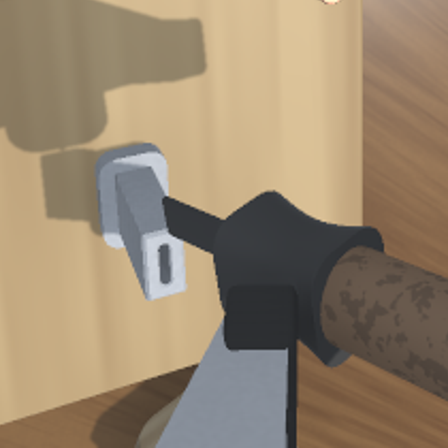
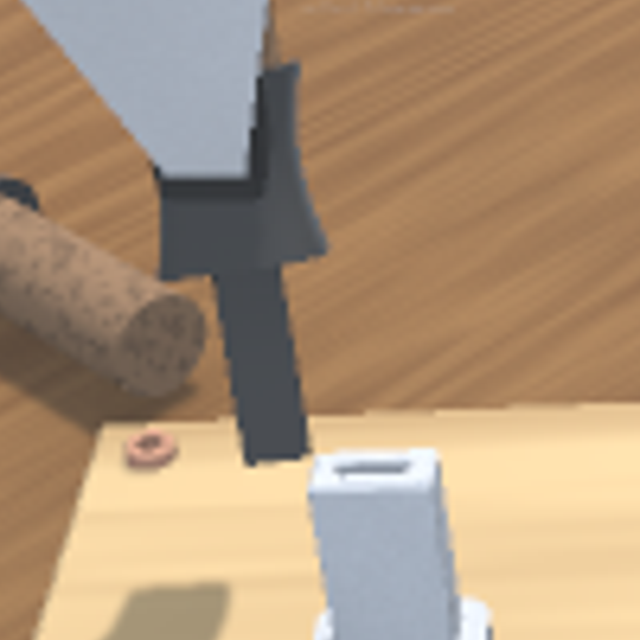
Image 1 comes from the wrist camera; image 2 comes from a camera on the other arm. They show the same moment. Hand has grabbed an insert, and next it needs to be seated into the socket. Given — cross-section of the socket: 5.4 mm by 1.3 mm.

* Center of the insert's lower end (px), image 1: (167, 215)
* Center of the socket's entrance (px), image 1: (165, 265)
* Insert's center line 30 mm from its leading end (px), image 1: (371, 304)
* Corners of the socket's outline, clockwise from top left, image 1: (158, 247), (169, 244), (171, 283), (161, 286)
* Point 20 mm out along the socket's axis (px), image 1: (216, 378)
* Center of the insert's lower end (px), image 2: (278, 461)
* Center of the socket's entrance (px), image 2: (371, 467)
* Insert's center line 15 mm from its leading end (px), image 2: (243, 253)
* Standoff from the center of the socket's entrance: 0.4 mm
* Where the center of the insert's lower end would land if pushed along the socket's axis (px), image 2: (279, 466)
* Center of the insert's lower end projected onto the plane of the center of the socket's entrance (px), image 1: (166, 213)
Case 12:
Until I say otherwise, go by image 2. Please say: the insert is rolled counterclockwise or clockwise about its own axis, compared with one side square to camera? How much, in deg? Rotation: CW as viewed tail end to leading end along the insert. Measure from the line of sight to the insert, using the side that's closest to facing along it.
Can't tell exactly from this view: somewhere between 22° clockwise and 17° counterclockwise. I'd look again from closer, or from another side.
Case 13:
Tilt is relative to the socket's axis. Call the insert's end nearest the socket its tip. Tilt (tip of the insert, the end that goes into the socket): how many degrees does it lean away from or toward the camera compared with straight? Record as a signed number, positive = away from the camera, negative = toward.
-26°
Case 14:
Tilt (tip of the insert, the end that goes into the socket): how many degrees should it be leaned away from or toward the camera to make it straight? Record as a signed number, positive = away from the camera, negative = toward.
26°
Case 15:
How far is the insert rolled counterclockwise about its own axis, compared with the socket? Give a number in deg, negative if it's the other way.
5
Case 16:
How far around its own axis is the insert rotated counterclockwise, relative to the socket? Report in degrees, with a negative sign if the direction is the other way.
5
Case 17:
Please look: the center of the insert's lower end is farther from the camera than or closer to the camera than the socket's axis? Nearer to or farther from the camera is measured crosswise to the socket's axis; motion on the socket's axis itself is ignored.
Farther
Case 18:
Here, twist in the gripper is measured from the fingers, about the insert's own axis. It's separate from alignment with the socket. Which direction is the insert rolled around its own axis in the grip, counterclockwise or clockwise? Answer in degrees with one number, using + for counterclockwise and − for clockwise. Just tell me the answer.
10
